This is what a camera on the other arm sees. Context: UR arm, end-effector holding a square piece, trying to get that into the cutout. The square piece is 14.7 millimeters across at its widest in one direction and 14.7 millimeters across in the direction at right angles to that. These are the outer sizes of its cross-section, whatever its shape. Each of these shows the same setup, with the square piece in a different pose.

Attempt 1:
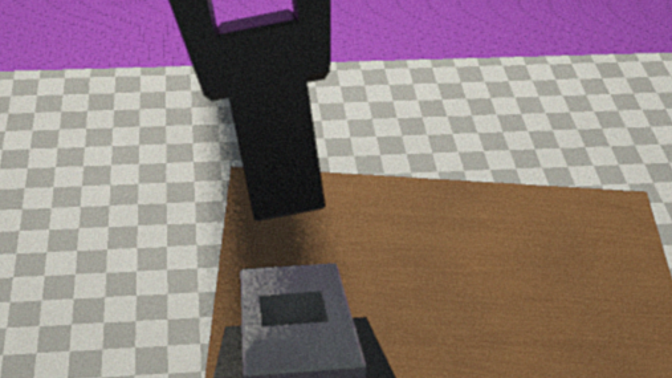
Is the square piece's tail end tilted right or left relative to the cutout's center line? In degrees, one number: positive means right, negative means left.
-6.8
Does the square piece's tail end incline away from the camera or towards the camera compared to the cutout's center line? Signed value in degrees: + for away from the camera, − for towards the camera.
-0.6
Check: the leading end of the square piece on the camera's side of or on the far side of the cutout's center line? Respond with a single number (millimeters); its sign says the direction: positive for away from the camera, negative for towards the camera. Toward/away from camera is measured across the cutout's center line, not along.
-6.5

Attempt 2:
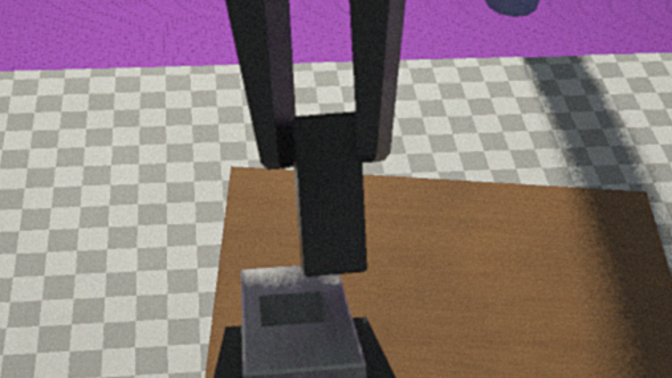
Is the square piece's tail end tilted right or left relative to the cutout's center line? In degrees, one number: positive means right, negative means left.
-1.7
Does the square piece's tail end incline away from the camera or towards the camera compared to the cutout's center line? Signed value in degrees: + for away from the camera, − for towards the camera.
+16.9
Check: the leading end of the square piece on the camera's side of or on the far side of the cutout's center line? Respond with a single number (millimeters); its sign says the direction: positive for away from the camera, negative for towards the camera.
+6.8

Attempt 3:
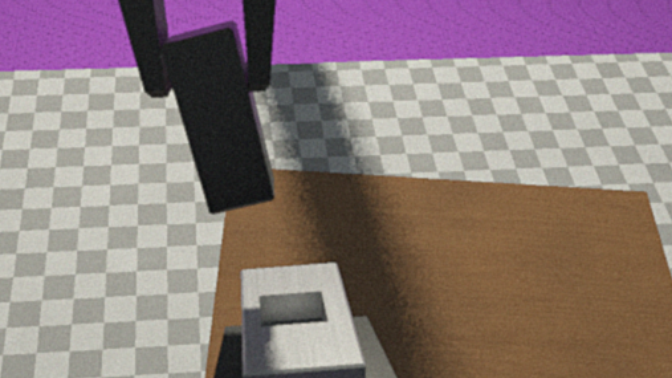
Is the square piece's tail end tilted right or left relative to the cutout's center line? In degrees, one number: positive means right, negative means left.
-10.0
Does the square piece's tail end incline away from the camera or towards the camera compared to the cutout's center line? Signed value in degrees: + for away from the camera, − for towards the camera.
+2.6
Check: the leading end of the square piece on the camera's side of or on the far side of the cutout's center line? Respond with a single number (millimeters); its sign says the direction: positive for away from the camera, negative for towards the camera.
+6.7

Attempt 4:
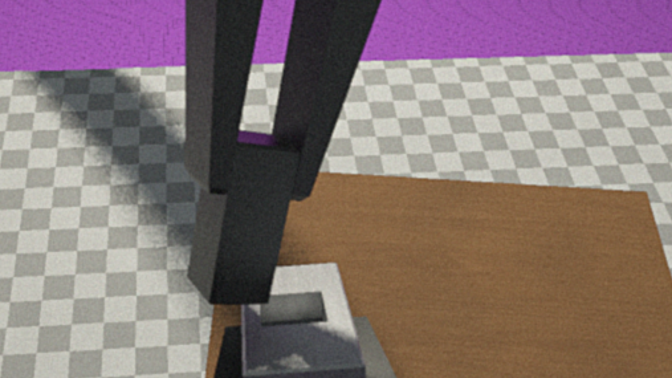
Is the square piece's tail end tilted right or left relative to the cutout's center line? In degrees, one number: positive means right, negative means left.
+15.0
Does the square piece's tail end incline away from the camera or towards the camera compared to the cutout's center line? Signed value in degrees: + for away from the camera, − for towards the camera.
+5.6
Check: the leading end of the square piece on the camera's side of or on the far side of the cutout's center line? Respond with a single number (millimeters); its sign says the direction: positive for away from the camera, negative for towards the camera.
-1.0

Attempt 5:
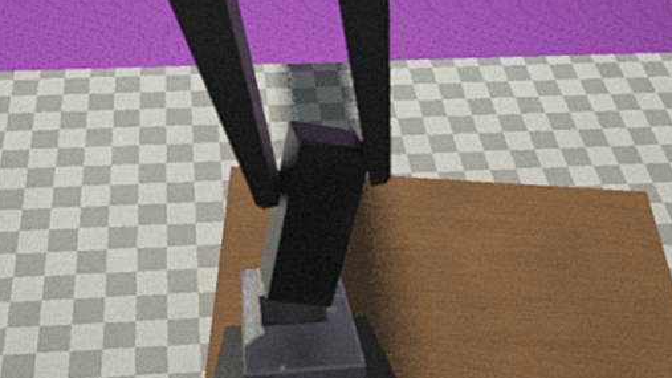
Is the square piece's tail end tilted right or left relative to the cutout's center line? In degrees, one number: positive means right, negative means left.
+14.3
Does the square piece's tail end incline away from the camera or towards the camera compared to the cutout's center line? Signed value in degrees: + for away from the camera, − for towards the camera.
+0.8
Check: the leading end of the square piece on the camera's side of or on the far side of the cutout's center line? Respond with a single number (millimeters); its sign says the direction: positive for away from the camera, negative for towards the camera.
-4.7
